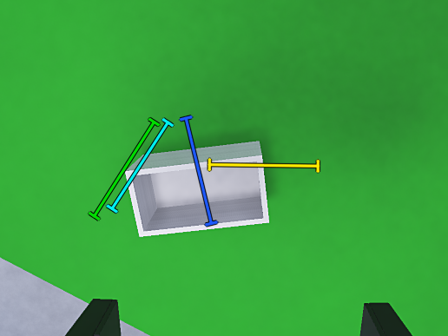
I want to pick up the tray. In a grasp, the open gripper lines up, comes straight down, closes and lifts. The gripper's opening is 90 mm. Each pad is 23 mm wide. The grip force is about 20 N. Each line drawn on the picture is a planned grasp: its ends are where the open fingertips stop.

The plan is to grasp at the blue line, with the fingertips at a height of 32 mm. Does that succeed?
Yes.
